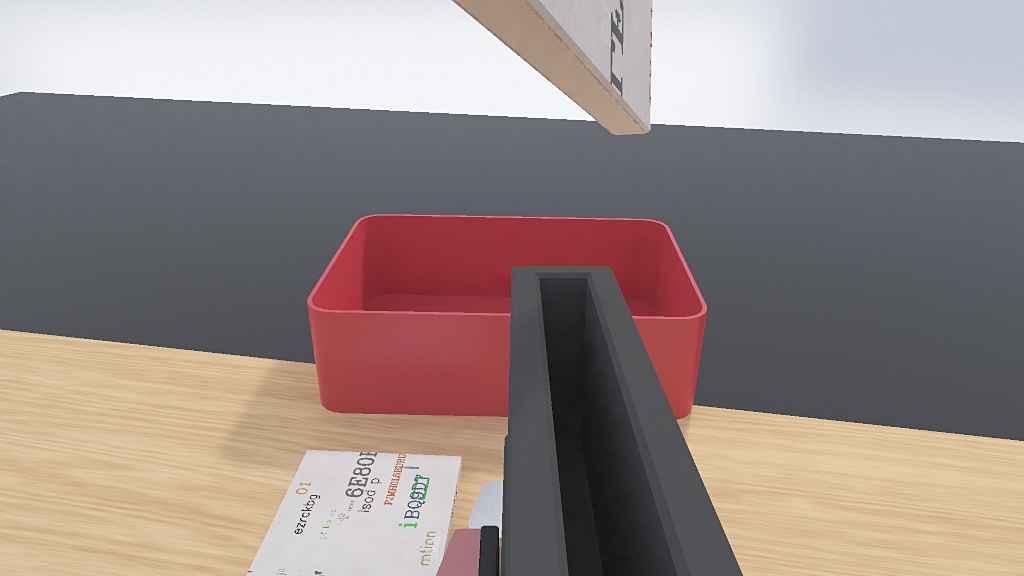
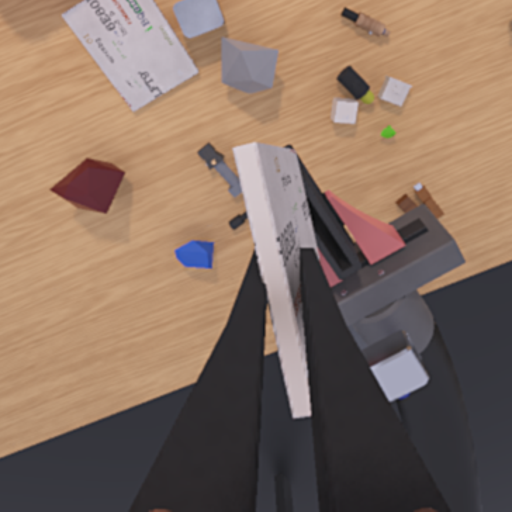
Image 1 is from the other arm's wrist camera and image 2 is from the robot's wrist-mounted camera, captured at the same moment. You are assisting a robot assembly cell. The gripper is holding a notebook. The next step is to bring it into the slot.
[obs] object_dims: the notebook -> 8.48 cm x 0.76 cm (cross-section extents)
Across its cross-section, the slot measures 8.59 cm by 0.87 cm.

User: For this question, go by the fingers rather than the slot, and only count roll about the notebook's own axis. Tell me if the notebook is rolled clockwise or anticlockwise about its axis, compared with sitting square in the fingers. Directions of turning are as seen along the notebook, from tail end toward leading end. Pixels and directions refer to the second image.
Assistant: anticlockwise
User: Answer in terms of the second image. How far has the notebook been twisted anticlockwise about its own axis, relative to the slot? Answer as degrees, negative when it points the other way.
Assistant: -19
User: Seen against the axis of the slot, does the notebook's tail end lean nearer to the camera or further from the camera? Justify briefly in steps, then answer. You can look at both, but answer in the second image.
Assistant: Leading end at (304, 221)
50 mm back along its center line: (296, 239)
If it were straight, that would be at (311, 264)
The difference has a component of 25.3 px nearer to the camera
At about 1.95 px/mm, that's 25.3 / 1.95 = 13.0 mm
Its tail end leans asin(13.0 / 50) = 15° that way, so its leading end points further from the camera
=> nearer
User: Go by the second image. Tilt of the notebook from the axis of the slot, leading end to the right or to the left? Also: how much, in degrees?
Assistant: right, 5°
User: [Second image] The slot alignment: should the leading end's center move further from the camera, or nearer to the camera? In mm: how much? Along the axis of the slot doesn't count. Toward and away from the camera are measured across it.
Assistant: further, 17.3 mm
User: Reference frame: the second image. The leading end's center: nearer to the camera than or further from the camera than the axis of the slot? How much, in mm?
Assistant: nearer, 17.3 mm
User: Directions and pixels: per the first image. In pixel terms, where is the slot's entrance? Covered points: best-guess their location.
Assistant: (584, 379)
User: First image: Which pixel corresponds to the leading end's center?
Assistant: (576, 83)
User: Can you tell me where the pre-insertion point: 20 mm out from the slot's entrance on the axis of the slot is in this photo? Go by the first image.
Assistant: (590, 222)
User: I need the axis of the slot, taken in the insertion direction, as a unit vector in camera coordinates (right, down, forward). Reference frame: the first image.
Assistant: [0.00, 0.95, 0.33]
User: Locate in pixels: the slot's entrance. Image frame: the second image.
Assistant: (316, 222)
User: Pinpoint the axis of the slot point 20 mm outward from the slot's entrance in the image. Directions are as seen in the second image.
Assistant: (319, 235)
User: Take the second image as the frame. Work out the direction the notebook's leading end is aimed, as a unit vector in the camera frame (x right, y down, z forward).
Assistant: [0.12, -0.04, 0.99]
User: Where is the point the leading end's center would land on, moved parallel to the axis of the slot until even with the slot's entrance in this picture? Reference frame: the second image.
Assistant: (301, 201)
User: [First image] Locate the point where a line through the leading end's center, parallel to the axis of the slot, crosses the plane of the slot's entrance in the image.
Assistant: (570, 323)
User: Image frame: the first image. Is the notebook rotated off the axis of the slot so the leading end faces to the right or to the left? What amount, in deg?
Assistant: right, 1°
